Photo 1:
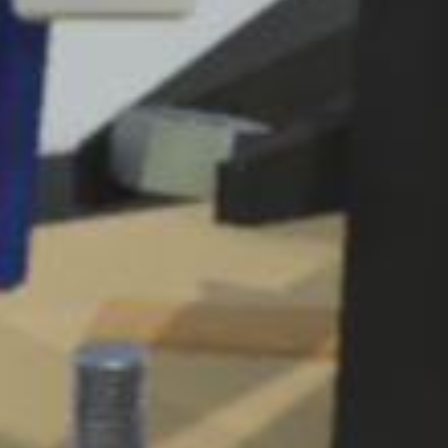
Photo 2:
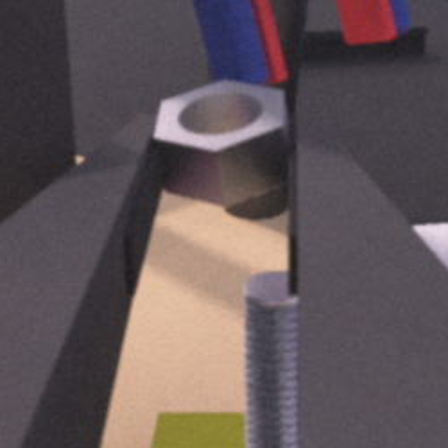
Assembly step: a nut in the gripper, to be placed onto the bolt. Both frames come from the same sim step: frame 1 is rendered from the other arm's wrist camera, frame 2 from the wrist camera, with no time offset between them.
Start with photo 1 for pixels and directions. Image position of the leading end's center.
[180, 187]
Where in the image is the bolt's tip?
[109, 351]
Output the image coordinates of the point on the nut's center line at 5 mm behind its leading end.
[188, 147]
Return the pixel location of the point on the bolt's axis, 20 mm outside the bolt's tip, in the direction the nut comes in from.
[109, 198]
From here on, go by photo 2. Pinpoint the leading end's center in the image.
[229, 169]
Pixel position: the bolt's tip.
[276, 285]
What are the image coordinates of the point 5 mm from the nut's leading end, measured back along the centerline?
[224, 137]
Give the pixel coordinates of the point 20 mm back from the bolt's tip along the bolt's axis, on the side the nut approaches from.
[276, 155]
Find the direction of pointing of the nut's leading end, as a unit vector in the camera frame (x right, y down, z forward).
[0.11, 0.87, 0.49]
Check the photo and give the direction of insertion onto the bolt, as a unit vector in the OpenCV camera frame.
[0.00, 0.93, 0.36]
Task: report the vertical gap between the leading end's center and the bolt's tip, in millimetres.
20.7 mm
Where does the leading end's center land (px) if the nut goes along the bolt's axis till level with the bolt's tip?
[232, 308]
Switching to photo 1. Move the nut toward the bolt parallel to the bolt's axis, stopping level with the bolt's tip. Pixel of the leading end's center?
[177, 345]
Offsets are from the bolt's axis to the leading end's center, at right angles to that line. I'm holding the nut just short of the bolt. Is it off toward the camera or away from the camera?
It's off away from the camera.
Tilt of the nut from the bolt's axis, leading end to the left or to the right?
left
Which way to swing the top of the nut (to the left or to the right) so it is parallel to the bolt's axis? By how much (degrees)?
left, 10°
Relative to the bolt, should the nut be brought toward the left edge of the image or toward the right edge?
It should be brought toward the left edge.
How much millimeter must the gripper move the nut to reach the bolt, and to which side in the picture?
8.5 mm to the left
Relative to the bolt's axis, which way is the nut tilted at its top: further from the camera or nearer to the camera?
further
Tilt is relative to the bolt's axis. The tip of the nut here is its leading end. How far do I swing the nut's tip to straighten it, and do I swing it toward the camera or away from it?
4°, away from the camera
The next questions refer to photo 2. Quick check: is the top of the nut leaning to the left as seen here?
Yes.
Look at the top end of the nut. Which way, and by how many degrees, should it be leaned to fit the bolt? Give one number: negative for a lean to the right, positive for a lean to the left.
-7°
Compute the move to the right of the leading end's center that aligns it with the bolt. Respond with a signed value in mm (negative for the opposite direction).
6.3
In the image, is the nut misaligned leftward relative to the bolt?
Yes
